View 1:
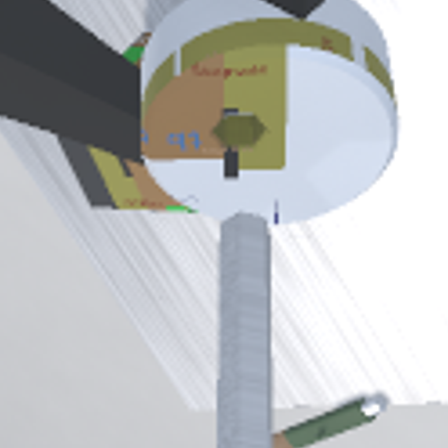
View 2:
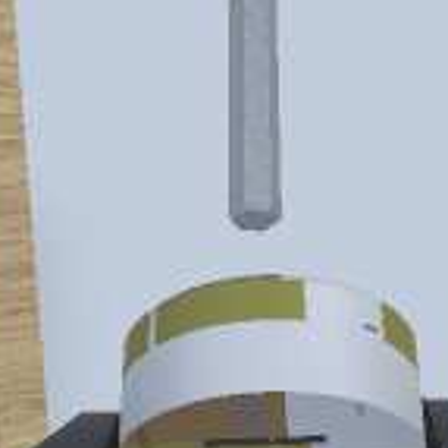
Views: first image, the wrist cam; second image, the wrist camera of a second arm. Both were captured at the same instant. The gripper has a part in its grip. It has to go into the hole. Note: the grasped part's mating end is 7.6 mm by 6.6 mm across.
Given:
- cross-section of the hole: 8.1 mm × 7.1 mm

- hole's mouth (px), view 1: (239, 132)
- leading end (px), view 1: (244, 226)
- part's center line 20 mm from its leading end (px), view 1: (245, 341)
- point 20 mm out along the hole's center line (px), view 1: (245, 235)
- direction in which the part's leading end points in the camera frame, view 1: [0.03, -0.76, 0.64]
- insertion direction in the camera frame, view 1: [-0.01, -0.76, 0.65]
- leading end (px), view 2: (254, 220)
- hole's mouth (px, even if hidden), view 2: (243, 329)
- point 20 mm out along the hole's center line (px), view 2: (241, 200)
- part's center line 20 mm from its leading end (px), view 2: (253, 103)
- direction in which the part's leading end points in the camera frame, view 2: [0.00, 0.79, -0.62]
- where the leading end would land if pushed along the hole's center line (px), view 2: (257, 329)
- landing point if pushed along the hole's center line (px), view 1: (240, 140)
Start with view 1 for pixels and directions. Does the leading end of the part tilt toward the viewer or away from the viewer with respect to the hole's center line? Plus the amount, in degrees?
0.6° toward
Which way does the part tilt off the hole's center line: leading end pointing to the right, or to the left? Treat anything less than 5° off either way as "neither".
neither
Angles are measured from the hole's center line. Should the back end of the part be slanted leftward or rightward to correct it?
It should be slanted rightward.
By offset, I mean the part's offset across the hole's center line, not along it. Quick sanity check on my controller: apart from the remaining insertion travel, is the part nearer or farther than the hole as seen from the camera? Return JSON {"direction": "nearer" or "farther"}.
{"direction": "farther"}
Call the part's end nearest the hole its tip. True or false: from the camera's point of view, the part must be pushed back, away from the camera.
False
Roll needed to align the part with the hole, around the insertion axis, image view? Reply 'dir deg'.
ccw 19.9
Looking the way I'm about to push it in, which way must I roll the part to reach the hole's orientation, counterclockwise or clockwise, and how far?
Counterclockwise, 19.9°.
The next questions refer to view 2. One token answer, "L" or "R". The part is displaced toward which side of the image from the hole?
R
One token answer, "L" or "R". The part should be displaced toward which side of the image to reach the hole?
L
